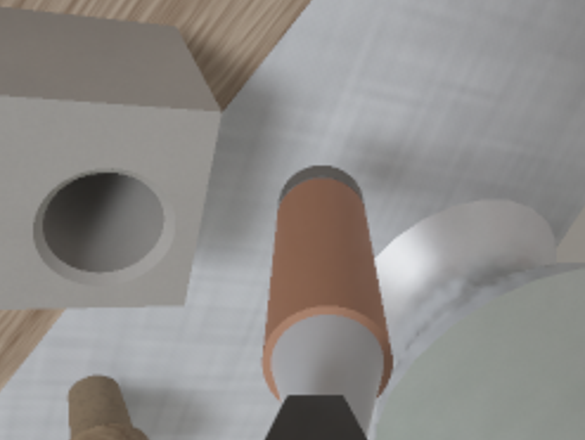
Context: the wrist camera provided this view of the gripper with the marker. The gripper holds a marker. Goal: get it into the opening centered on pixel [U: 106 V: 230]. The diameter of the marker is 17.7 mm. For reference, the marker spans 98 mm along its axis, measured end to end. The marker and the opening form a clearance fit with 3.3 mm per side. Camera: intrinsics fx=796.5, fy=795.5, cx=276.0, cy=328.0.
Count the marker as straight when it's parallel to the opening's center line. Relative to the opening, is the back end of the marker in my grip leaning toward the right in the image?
No

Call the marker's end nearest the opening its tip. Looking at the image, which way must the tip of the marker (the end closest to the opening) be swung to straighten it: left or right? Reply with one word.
left

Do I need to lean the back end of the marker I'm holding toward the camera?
No.

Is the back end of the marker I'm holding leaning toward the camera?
Yes.

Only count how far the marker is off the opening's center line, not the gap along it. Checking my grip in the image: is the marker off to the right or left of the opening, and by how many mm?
Right, 42.3 mm
